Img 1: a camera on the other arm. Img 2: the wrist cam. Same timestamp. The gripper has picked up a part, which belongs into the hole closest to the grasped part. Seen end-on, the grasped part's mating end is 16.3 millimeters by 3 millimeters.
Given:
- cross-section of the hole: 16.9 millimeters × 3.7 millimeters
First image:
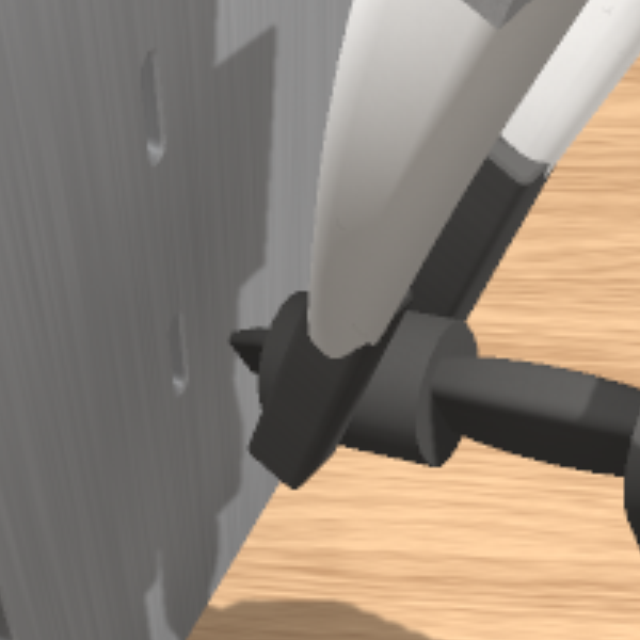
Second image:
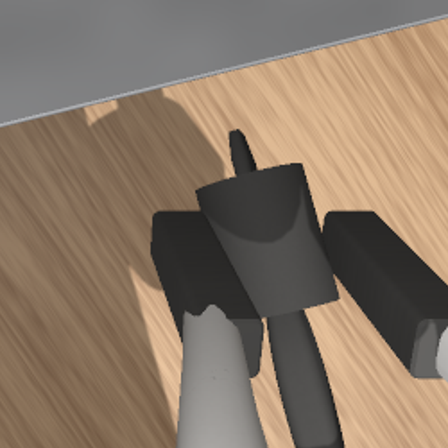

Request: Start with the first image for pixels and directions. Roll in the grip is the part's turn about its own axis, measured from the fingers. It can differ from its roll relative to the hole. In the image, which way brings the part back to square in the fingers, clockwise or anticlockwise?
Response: clockwise
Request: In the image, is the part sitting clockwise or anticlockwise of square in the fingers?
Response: anticlockwise
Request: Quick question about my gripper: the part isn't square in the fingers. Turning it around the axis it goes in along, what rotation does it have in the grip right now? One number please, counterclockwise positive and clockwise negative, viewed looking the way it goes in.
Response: 21°
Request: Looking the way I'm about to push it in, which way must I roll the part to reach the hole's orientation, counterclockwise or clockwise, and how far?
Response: Clockwise, 18°.
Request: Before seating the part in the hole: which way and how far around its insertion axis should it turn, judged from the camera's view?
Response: clockwise 18°
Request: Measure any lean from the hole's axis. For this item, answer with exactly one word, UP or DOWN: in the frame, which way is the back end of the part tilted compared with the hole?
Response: UP
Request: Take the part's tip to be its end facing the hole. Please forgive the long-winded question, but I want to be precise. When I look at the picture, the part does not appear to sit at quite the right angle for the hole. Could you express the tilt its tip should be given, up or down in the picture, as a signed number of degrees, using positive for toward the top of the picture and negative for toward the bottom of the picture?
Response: +7°
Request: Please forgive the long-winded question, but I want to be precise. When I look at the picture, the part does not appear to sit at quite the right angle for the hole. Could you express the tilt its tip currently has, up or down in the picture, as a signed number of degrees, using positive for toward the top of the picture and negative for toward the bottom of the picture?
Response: -7°
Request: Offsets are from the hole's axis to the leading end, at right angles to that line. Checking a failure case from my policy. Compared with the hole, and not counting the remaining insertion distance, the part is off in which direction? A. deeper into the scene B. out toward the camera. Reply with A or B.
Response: B
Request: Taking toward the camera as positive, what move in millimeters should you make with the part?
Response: -5.2 mm
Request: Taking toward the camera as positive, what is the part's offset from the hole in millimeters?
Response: 5.2 mm
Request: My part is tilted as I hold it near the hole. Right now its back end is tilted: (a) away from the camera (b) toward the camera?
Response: b
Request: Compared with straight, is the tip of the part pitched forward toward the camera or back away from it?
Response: The tip is pitched back away from the camera.
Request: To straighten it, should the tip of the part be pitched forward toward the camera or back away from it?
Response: The tip should be pitched forward toward the camera.
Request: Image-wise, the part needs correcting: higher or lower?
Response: Lower
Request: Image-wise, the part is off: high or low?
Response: High
